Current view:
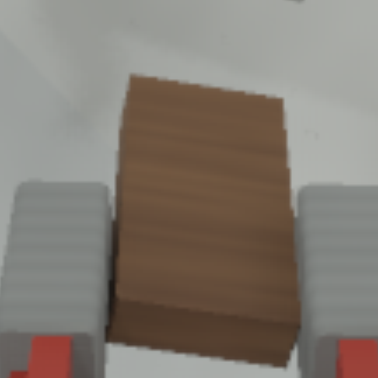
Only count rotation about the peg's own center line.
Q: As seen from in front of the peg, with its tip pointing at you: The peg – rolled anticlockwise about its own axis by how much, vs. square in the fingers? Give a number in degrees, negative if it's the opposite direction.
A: 10
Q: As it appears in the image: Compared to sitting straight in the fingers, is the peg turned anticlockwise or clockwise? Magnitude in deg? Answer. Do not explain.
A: 10° clockwise
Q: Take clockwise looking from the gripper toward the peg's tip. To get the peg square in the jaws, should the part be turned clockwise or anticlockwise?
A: Anticlockwise
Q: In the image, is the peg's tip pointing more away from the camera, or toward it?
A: Away
